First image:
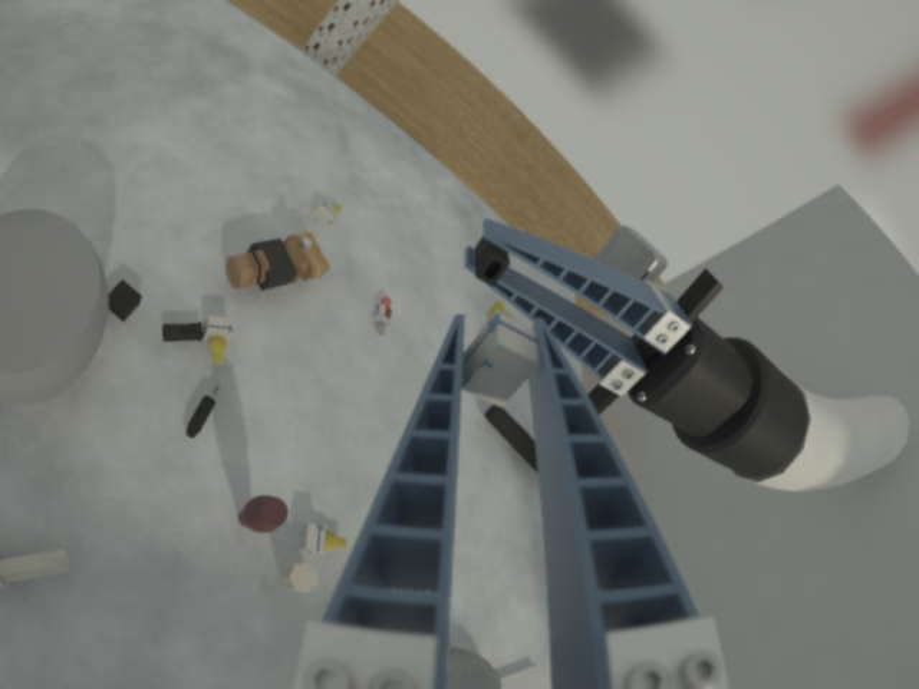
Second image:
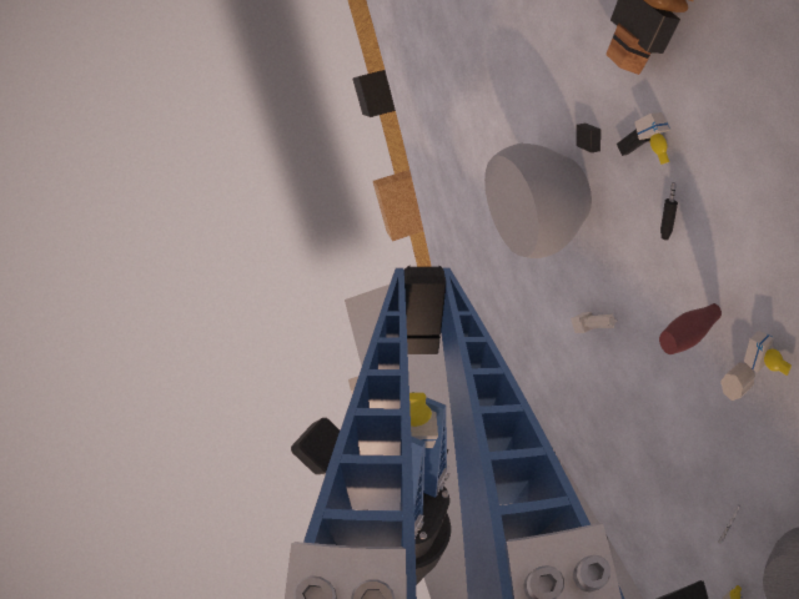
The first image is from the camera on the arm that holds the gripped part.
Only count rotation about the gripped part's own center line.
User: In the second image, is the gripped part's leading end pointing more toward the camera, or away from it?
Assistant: toward

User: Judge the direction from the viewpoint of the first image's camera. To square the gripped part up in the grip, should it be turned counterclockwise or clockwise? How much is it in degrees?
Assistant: 29 degrees counterclockwise
